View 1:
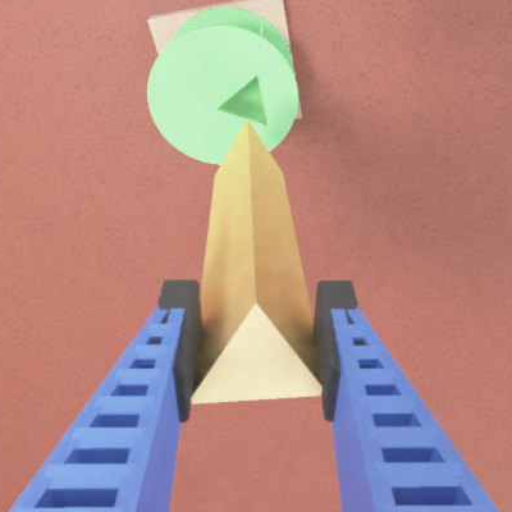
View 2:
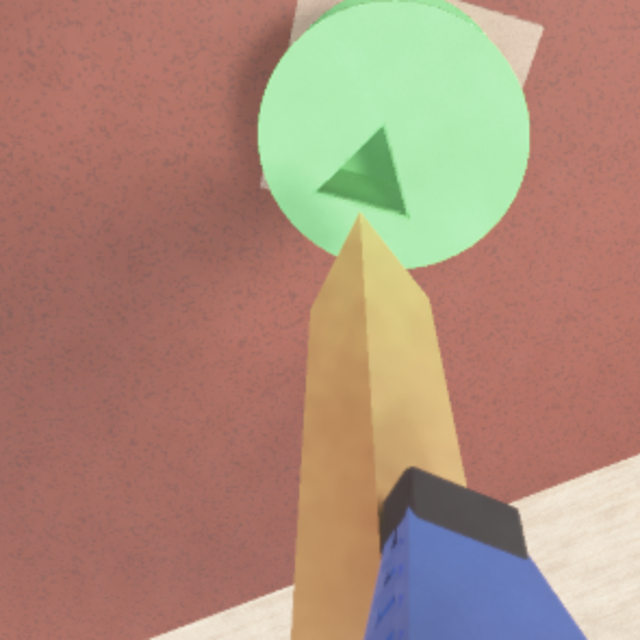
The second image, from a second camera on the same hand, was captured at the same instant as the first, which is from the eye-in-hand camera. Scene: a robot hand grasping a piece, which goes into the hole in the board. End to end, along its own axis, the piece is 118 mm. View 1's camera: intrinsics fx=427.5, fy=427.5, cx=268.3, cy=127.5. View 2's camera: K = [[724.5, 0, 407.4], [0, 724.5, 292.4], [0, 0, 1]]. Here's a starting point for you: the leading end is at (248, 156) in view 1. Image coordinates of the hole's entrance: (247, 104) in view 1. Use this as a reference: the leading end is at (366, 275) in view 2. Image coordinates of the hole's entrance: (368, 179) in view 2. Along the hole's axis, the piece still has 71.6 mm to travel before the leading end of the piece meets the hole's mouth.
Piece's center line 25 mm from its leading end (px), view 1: (249, 180)
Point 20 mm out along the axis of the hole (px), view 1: (246, 118)
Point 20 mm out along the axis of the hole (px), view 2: (366, 197)
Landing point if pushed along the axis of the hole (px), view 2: (374, 191)
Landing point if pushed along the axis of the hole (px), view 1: (251, 99)

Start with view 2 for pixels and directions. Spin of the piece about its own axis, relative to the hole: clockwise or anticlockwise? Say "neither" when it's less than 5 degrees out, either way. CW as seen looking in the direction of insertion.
Anticlockwise

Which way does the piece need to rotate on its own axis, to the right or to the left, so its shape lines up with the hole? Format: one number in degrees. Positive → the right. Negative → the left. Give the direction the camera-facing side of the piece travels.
20

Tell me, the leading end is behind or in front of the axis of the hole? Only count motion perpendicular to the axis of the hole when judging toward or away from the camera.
Behind

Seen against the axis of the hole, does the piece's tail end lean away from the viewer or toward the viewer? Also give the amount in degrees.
5 degrees away

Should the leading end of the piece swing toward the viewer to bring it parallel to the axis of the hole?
No

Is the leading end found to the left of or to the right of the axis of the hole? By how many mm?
3 mm right

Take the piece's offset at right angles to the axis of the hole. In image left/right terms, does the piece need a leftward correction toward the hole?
Yes

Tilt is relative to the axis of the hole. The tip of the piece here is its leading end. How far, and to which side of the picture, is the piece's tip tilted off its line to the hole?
5° to the left

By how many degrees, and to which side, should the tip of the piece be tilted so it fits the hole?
5° to the right

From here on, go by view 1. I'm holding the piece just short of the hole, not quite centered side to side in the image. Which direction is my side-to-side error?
Rightward.

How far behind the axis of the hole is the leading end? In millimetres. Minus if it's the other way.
-4

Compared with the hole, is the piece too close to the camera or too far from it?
Too close
